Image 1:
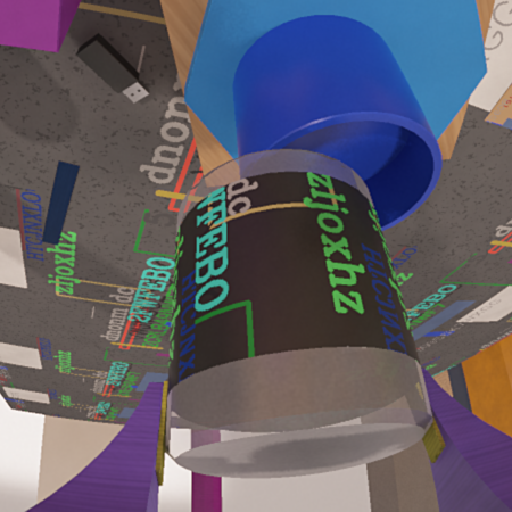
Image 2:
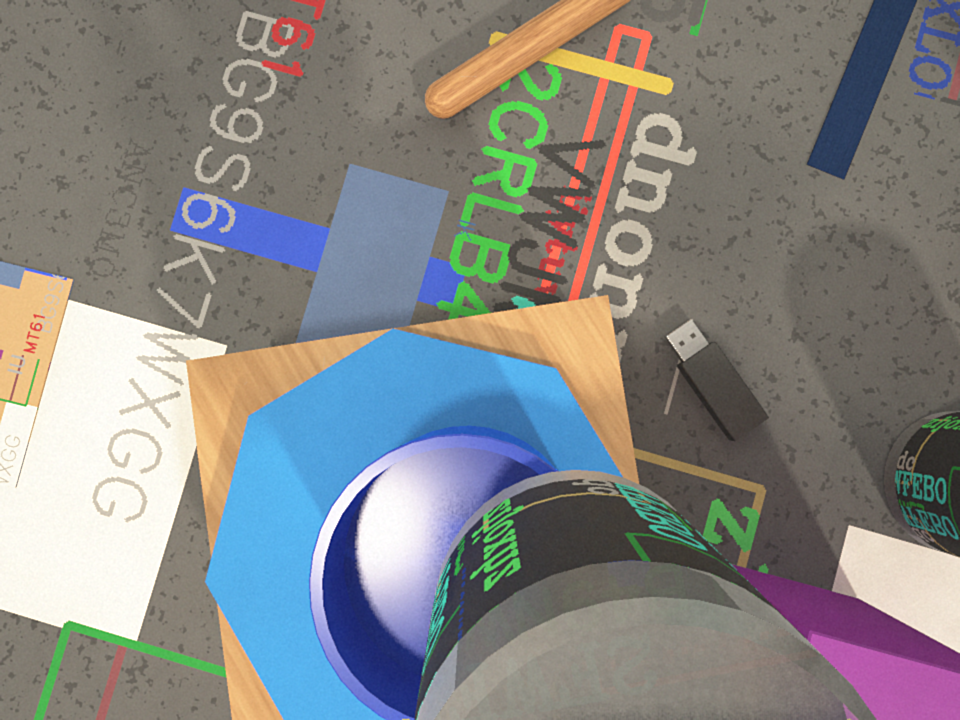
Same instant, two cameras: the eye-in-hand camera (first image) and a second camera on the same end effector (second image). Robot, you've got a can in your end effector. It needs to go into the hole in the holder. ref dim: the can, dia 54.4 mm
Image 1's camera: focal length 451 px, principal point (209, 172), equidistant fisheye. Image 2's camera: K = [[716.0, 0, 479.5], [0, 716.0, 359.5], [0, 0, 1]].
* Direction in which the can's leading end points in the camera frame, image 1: [0.00, -0.67, 0.74]
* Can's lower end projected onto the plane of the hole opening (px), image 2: (568, 591)

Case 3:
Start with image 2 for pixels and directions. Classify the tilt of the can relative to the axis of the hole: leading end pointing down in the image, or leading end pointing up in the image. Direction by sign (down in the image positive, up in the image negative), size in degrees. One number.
-7
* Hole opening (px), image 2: (458, 585)
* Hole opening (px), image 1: (345, 190)
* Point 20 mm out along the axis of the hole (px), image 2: (453, 613)
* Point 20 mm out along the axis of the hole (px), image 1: (358, 246)
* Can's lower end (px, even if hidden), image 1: (275, 219)
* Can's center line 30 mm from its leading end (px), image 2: (600, 684)

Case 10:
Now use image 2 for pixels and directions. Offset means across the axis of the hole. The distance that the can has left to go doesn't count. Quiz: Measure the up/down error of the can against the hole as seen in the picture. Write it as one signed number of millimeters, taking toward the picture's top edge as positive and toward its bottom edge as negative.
-1.1 mm

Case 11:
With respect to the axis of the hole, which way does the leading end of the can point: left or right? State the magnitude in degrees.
Left, 1 degree

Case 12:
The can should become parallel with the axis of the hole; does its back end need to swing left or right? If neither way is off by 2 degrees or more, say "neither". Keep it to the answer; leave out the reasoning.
neither
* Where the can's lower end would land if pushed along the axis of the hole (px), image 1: (271, 189)
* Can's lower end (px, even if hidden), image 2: (574, 605)
